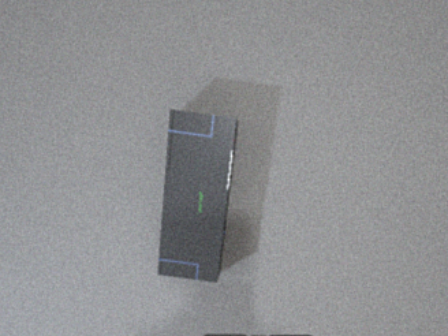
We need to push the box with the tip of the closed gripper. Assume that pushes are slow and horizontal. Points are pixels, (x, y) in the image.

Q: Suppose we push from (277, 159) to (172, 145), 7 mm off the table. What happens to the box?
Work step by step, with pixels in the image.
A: In the image, it goes mostly left.
The center of mass is at (197, 198).
The push's line passes above the center of mass.
Pushing left, above the center of mass, turns it counterclockwise.
Answer: It slides, and turns counterclockwise by about 45° (seen from above).
